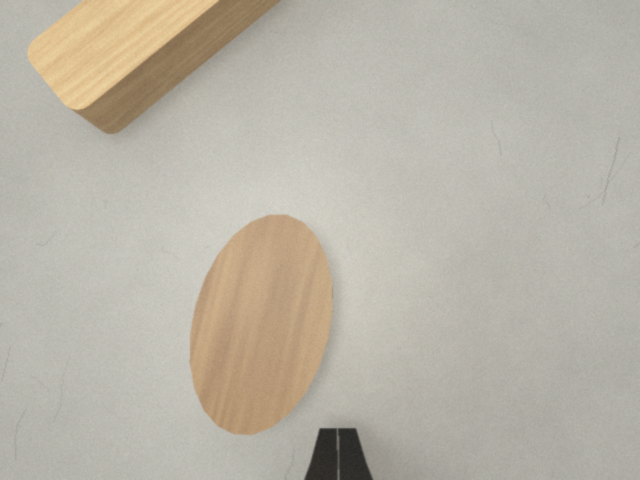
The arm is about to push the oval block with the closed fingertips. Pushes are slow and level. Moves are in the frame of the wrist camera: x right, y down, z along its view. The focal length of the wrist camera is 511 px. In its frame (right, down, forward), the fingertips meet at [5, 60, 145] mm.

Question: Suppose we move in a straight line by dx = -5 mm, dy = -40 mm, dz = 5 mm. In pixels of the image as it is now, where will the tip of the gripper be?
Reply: [320, 308]

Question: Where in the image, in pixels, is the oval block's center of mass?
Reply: [264, 321]

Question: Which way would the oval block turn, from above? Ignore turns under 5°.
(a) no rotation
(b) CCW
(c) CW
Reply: b

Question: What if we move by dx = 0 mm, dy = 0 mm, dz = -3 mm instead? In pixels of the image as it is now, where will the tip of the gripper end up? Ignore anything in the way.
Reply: [338, 458]
